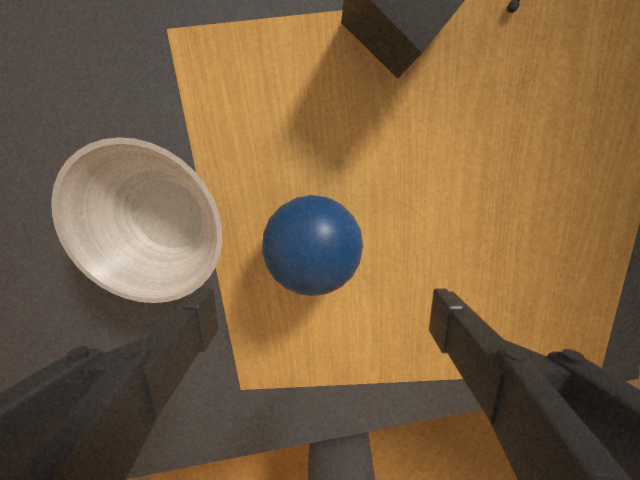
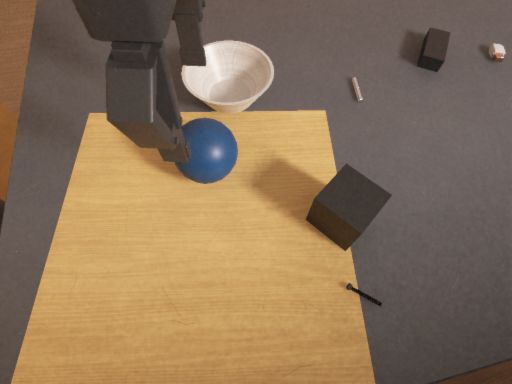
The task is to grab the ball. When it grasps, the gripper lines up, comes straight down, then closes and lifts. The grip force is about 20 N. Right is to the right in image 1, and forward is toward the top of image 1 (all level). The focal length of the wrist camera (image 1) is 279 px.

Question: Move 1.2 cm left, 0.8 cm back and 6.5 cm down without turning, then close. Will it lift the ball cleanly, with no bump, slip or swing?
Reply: Yes.

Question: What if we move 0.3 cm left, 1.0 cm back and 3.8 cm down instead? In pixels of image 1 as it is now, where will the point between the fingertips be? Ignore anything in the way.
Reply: (318, 289)

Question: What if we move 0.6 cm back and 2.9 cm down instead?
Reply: (323, 291)

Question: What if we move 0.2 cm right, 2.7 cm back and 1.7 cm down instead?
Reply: (326, 337)

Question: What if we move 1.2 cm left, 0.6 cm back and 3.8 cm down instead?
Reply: (302, 283)

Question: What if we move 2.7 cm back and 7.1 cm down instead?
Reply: (324, 289)

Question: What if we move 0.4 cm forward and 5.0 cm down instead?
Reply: (322, 258)

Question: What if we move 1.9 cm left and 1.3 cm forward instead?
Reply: (276, 280)

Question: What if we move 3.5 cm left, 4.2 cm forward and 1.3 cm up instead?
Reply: (219, 219)
